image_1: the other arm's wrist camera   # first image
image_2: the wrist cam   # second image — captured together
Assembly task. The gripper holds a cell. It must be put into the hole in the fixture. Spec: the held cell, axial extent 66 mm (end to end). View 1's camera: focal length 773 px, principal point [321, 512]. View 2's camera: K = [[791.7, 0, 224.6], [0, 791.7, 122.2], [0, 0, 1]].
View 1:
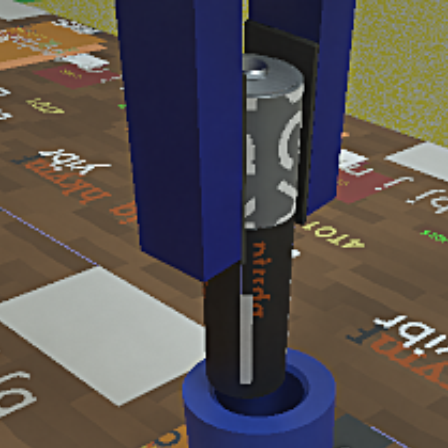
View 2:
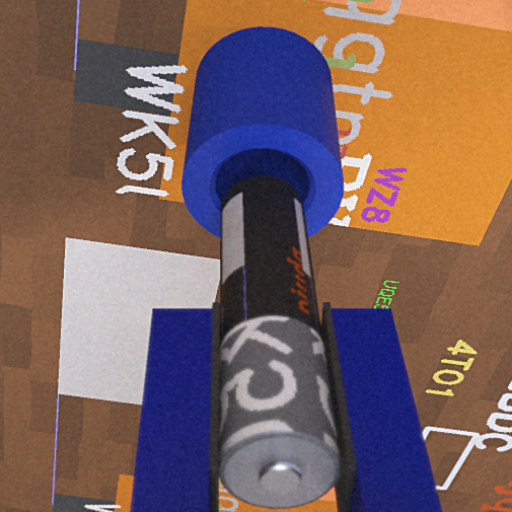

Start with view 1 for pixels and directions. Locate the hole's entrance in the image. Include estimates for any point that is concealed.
[259, 386]

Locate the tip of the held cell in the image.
[245, 373]

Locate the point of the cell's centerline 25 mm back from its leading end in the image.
[246, 279]

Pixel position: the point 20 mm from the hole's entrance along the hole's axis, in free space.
[257, 309]

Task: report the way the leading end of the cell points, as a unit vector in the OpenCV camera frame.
[-0.08, 0.65, 0.76]

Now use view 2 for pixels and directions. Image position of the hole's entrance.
[262, 189]

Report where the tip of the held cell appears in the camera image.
[262, 209]

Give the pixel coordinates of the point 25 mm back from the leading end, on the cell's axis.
[267, 287]

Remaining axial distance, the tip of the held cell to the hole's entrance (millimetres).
1.9 mm

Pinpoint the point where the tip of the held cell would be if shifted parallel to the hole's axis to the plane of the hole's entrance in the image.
[262, 203]

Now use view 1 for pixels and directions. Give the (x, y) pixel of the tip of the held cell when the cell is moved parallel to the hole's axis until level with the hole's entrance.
[246, 380]

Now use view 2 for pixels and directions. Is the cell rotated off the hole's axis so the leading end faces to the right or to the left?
Left

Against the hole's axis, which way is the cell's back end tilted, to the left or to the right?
Right

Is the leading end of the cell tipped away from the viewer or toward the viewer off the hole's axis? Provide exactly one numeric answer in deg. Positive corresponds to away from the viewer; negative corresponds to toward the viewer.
+5

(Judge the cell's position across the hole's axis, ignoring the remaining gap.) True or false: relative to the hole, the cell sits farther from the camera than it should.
True

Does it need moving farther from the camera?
No.

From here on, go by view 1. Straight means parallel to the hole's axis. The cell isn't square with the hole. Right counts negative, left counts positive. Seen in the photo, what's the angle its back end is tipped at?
-3°

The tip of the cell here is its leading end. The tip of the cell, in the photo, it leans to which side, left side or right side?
left
